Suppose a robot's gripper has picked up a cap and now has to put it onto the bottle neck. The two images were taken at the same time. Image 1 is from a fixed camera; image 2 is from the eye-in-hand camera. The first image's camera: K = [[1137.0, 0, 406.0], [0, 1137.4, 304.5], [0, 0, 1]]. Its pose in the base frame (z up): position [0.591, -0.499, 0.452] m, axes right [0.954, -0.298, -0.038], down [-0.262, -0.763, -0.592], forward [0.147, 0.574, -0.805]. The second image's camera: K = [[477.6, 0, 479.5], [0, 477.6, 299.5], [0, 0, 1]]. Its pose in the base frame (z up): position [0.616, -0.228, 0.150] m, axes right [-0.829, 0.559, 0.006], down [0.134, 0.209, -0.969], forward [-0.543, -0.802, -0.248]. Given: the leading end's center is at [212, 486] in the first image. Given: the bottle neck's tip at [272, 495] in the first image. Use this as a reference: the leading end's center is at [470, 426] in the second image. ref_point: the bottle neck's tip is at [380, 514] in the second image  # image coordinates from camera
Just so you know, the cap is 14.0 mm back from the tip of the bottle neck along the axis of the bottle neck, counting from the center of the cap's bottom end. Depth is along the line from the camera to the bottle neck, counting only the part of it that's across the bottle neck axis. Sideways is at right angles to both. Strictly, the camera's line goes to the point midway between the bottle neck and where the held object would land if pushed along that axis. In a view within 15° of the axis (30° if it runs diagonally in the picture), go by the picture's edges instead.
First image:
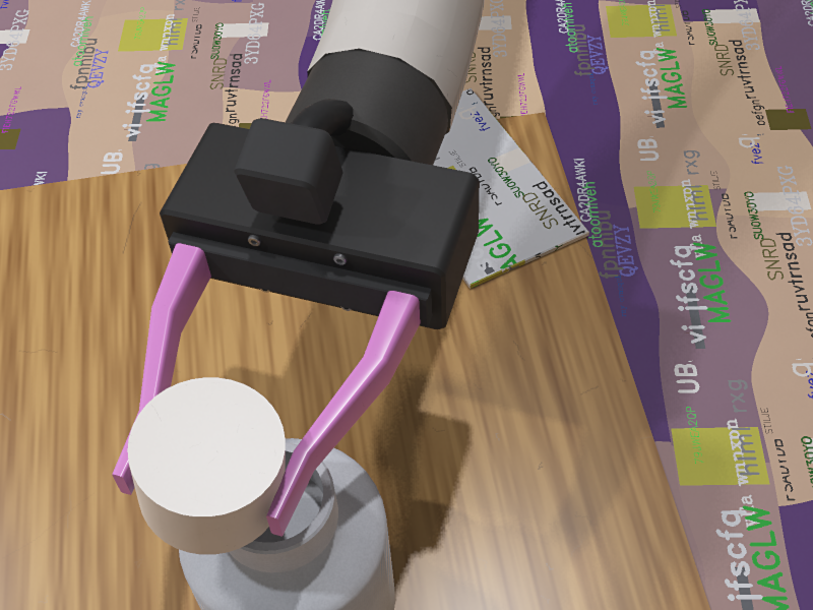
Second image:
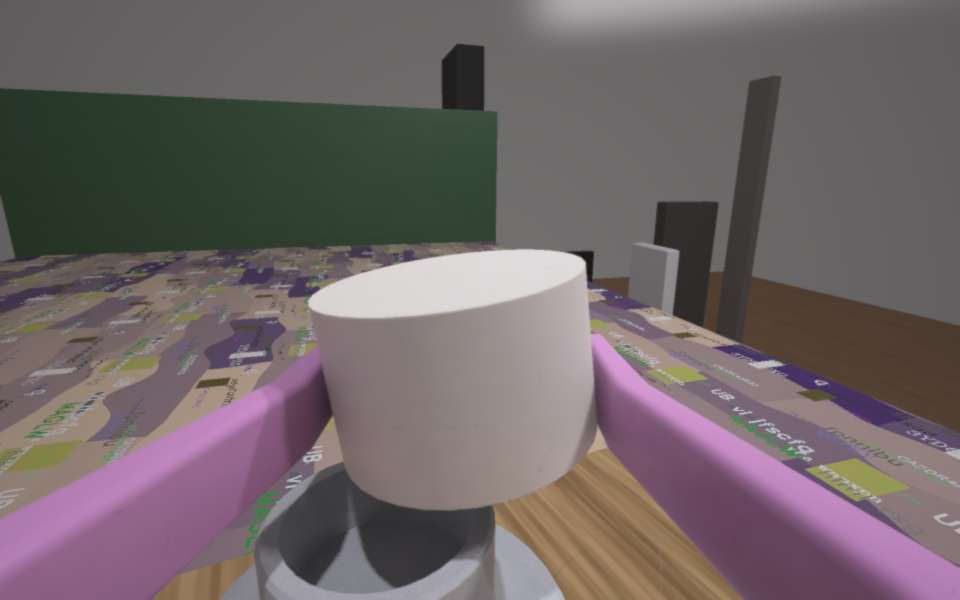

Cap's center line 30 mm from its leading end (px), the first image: [207, 446]
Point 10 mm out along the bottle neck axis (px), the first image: [268, 482]
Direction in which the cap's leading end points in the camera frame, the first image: [-0.09, 0.56, 0.82]
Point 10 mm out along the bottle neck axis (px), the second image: [377, 468]
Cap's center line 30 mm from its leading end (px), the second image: [449, 282]
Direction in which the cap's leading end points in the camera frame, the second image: [0.13, 0.96, 0.25]
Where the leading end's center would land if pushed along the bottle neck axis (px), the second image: [470, 486]
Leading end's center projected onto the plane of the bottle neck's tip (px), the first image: [218, 504]
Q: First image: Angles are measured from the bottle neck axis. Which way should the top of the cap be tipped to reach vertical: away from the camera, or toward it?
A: away
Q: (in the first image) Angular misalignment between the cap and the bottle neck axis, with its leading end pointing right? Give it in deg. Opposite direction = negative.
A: -6
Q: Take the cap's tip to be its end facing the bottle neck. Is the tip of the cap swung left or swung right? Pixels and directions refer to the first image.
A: It's swung left.
